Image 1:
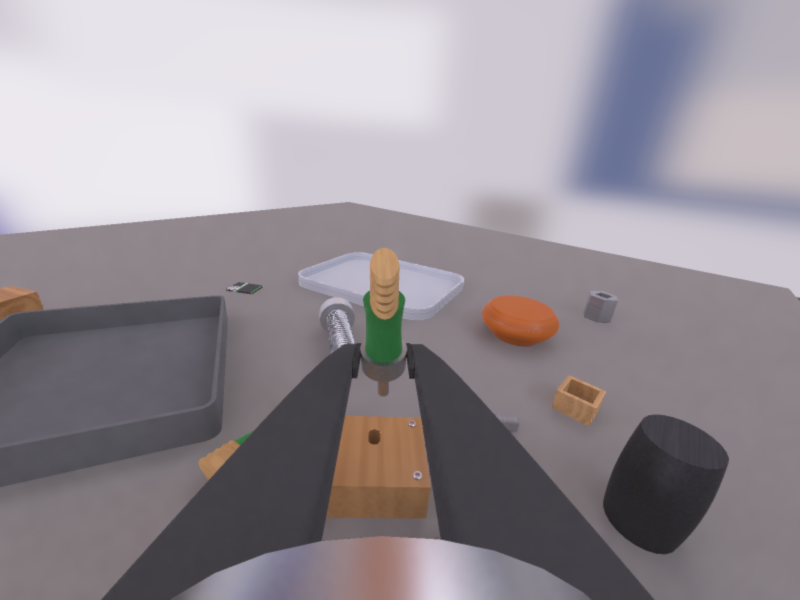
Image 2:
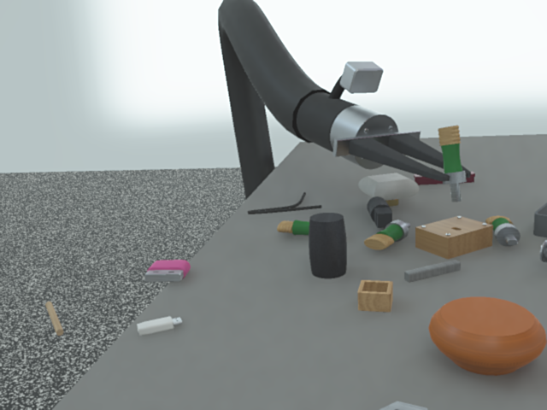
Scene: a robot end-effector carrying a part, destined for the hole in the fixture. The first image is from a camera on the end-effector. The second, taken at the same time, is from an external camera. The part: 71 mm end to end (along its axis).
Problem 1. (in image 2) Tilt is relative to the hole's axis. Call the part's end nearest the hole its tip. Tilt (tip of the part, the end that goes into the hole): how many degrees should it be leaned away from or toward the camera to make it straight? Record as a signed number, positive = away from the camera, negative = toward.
10.3°
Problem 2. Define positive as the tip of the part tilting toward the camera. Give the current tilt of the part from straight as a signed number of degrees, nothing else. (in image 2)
10.3
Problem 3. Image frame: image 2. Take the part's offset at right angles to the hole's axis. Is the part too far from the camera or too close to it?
Too close to the camera, by 4 mm.
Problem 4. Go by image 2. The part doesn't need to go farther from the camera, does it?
Yes, it does.
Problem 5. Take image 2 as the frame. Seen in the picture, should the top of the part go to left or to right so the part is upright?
right
